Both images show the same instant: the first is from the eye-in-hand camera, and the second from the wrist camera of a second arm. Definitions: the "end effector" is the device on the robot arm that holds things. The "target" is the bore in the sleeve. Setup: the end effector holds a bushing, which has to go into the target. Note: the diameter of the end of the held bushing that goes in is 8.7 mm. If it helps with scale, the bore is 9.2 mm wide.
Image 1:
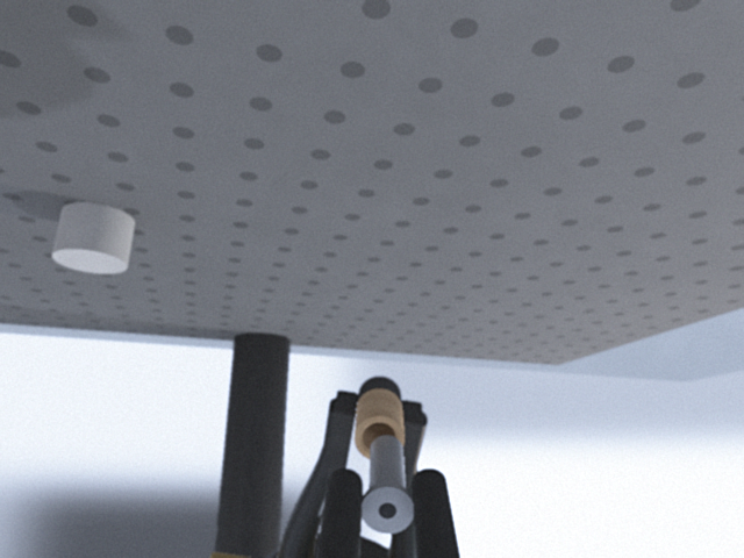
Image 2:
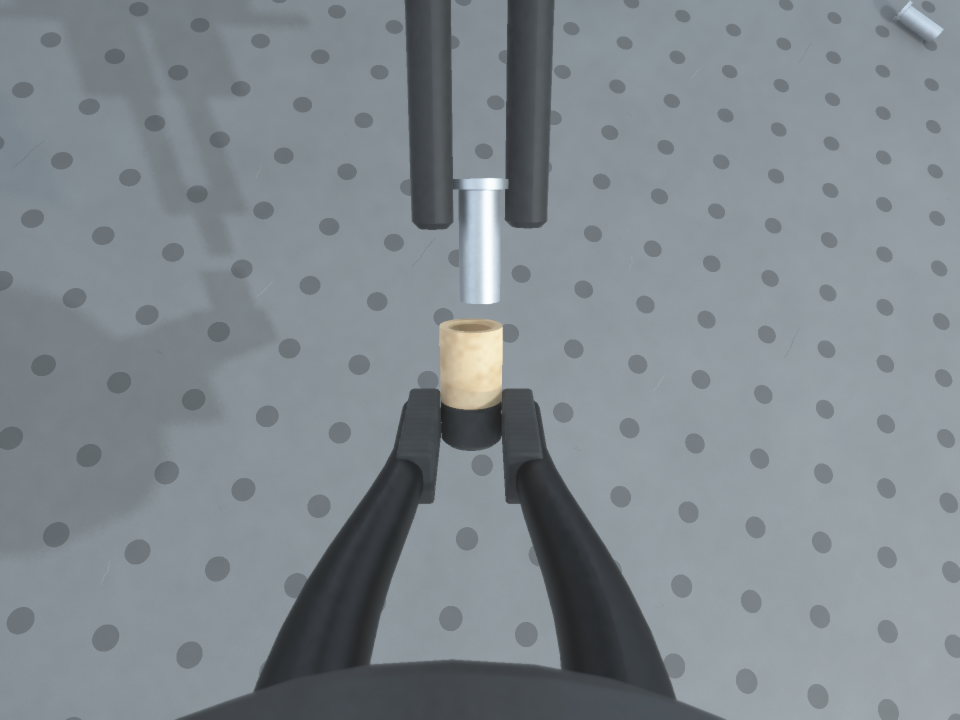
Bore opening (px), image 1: (379, 439)
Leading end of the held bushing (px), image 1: (386, 450)
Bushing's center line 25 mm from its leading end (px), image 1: (387, 510)
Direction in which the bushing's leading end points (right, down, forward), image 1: [0.02, -0.23, 0.97]
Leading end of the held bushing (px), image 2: (479, 300)
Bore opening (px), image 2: (471, 325)
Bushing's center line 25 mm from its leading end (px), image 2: (479, 178)
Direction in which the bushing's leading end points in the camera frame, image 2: [0.00, 0.96, 0.28]
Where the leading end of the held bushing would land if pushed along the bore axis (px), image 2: (479, 325)
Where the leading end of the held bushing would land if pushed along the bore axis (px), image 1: (386, 439)
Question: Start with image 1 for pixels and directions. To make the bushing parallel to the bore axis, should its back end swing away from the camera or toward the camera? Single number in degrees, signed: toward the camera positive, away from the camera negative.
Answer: -1
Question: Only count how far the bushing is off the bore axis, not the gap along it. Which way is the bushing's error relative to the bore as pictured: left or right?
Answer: Right
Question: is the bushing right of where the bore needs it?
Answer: yes
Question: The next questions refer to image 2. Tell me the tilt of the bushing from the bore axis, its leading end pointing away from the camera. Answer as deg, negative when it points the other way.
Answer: -1
